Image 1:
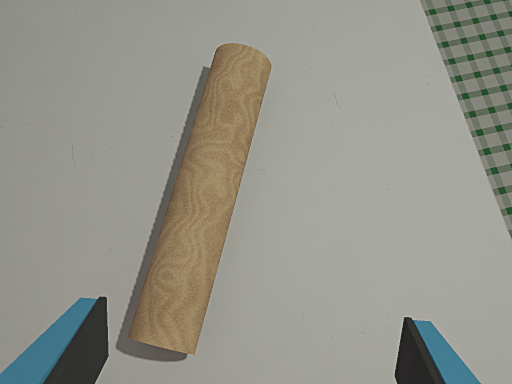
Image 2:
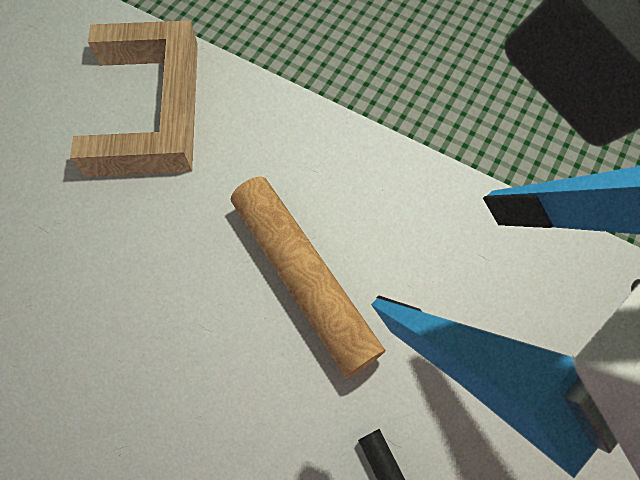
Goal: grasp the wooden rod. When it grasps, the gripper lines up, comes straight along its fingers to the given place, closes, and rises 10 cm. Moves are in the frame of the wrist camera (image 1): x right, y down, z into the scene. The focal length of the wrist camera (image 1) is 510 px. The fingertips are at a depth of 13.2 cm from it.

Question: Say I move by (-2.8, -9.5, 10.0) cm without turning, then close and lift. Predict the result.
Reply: The fingers miss it, and close on air.
